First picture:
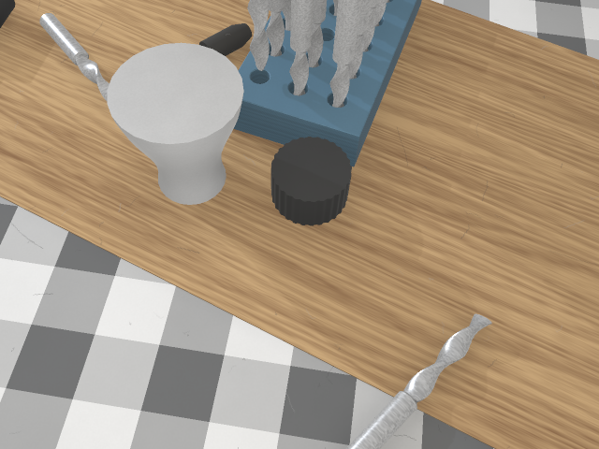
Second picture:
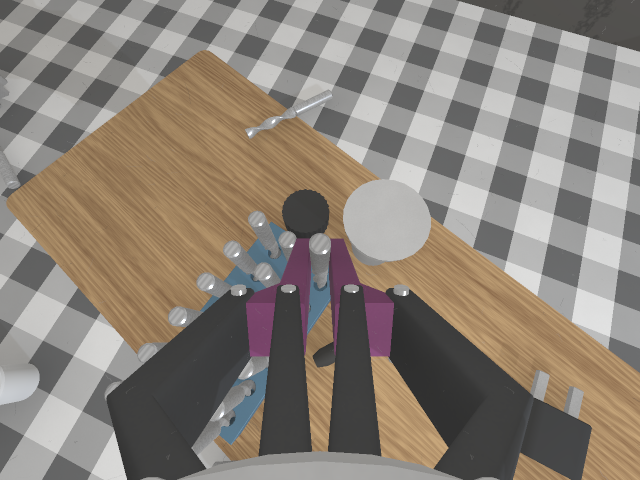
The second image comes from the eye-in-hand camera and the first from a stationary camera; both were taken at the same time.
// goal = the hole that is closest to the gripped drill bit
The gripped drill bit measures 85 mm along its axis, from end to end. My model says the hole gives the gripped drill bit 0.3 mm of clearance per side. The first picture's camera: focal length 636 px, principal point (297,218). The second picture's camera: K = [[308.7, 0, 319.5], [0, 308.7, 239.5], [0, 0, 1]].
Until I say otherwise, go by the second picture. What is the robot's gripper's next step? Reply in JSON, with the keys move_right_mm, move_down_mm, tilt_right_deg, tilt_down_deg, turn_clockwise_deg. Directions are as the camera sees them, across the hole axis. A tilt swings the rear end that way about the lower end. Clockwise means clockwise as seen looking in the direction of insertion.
{"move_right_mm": 0.1, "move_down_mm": 0.0, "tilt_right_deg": 0, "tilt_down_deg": 0, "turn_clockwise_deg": 0}
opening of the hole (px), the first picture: (260,76)
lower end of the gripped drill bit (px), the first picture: (259,64)
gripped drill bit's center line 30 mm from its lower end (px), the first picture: (258,12)
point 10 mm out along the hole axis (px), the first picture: (259,60)
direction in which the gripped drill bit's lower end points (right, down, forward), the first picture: [-0.03, 0.52, 0.85]
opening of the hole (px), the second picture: (320,283)
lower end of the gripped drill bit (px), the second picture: (320,281)
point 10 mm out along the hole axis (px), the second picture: (320,281)
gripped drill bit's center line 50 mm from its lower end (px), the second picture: (320,263)
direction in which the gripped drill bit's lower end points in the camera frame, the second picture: [0.00, 0.31, 0.95]
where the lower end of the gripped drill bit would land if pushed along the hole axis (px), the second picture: (320,283)
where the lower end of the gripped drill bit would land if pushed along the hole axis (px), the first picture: (260,76)

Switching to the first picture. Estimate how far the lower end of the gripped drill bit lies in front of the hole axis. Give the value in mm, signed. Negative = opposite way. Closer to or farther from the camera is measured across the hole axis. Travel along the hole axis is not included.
0.0
